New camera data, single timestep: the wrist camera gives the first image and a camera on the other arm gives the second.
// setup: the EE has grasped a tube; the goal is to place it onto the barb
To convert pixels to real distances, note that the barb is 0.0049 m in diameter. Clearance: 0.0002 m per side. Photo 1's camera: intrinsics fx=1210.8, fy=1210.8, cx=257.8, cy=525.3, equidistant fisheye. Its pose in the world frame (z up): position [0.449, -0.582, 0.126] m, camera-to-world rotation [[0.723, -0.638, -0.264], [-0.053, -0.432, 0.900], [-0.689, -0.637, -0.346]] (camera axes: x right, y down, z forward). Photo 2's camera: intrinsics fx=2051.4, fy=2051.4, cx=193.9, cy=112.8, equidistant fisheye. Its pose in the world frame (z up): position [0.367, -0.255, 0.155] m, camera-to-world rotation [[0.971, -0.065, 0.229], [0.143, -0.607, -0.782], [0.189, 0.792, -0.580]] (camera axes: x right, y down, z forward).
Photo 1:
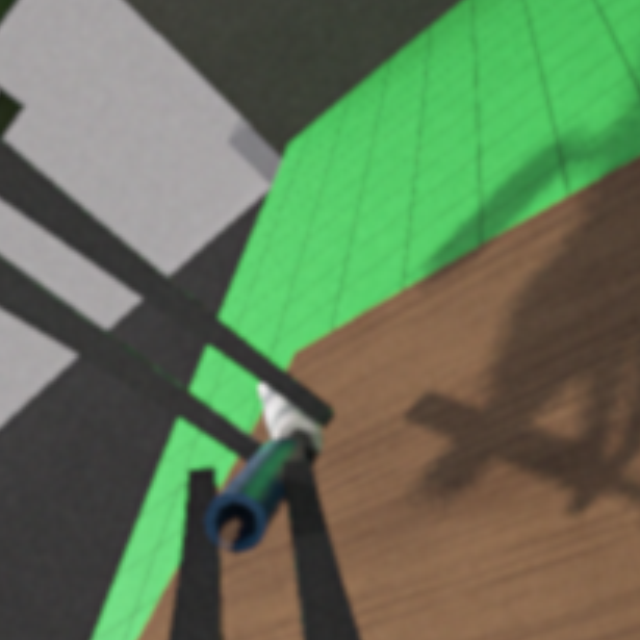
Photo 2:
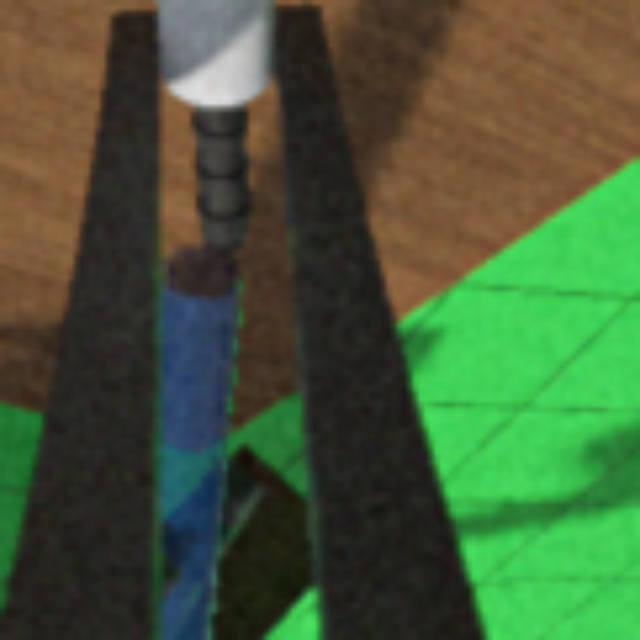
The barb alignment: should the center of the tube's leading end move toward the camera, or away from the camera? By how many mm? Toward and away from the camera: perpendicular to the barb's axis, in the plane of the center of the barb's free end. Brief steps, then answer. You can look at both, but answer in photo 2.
Leading end at (200, 270), barb at (224, 237)
Gap along the axis ≈ 1.0 mm
Pushed straight on, it lands at (200, 262)
Its miss has a component of 23.8 px toward the camera
Scale that way ≈ 8.38 px/mm
Offset = 23.8 / 8.38 = 2.8 mm
Answer: Away, 2.8 mm

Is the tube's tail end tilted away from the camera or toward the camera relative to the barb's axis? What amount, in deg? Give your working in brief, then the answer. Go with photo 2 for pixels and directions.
Leading end at (200, 270)
30 mm back along its center line: (183, 508)
If it were straight, that would be at (211, 479)
The difference has a component of 30.5 px toward the camera
At about 8.25 px/mm, that's 30.5 / 8.25 = 3.7 mm
Its tail end leans asin(3.7 / 30) = 7° that way, so its leading end points away from the camera
Answer: Toward, 7 degrees

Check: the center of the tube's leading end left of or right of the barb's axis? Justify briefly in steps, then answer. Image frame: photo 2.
Leading end at (200, 270), barb at (224, 237)
Gap along the axis ≈ 1.0 mm
Pushed straight on, it lands at (200, 262)
Its miss has a component of 25.8 px left
Scale that way ≈ 11.53 px/mm
Offset = 25.8 / 11.53 = 2.2 mm
Answer: Left

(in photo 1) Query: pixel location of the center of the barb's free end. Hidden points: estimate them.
(305, 457)

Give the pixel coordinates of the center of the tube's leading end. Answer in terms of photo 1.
(283, 459)

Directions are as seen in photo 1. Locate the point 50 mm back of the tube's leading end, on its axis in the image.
(236, 522)

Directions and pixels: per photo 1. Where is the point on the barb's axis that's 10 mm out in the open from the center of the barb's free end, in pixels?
(309, 467)

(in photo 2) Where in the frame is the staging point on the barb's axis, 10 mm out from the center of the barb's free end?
(227, 313)

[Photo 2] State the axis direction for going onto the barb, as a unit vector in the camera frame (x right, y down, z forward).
[-0.04, -0.73, -0.68]

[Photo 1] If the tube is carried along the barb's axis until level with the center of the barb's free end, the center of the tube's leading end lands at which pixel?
(282, 458)

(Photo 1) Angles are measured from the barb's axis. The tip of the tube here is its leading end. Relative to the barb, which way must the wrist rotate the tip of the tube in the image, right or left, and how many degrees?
Left, 9 degrees
